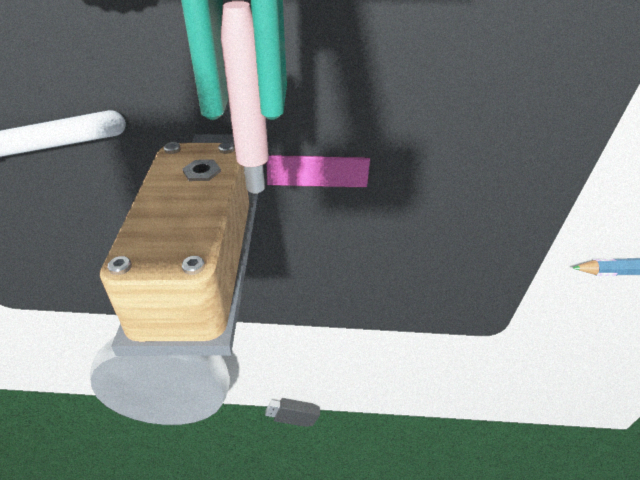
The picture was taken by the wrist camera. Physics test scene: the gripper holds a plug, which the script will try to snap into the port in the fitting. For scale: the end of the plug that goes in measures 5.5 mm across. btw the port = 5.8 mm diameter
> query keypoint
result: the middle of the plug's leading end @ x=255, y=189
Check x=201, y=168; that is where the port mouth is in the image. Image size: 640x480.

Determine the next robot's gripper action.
Shift the plug 16 mm left and 21 mm away from the camera. Then slide it straight in.
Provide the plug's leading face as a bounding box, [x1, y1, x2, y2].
[249, 186, 262, 193]
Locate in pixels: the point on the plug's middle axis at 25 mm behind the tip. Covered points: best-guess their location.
x=247, y=112
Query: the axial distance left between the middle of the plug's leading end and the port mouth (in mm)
3
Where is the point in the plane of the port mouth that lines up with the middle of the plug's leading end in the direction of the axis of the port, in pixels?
x=256, y=197
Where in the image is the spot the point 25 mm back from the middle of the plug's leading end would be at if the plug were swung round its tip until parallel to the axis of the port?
x=247, y=112
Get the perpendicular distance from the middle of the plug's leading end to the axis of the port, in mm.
26
